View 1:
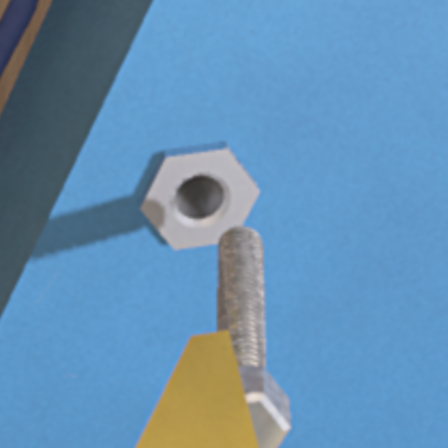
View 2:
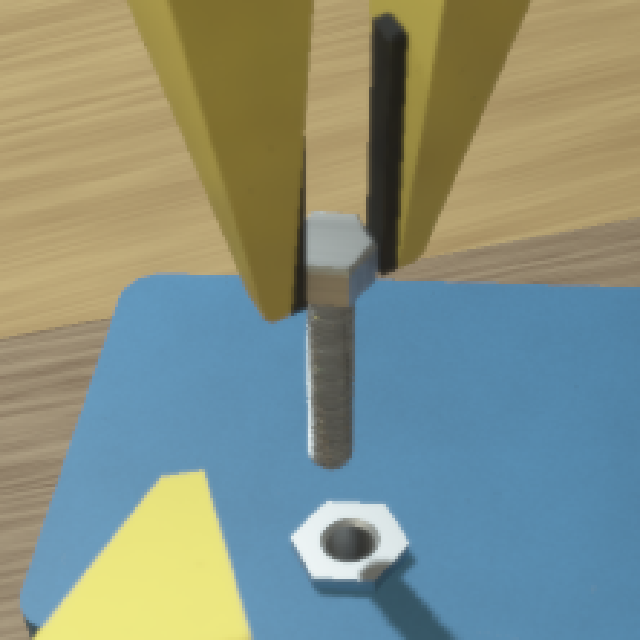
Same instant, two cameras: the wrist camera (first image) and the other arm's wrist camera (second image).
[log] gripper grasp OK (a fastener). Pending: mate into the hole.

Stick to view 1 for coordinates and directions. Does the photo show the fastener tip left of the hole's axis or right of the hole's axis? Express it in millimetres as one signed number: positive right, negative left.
+3.0

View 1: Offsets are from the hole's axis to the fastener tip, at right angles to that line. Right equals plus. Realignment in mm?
-3.0 mm

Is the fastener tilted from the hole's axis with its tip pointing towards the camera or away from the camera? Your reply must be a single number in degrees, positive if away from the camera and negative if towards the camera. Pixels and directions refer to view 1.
+3.9

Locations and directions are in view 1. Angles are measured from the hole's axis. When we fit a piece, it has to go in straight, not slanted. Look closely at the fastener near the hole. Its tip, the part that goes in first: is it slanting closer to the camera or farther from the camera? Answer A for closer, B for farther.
B

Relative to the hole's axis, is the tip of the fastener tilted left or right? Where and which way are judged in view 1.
Right
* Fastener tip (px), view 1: [240, 244]
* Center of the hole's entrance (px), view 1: [200, 200]
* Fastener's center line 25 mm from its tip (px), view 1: [240, 348]
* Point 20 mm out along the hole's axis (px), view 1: [227, 272]
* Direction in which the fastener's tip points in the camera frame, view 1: [0.00, -0.49, 0.87]
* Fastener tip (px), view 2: [330, 453]
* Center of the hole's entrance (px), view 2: [349, 540]
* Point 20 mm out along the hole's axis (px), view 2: [342, 436]
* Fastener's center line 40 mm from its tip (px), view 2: [330, 249]
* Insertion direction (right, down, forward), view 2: [0.09, 0.67, 0.74]
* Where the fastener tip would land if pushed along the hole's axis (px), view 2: [336, 529]
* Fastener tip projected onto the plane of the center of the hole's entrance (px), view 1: [220, 191]
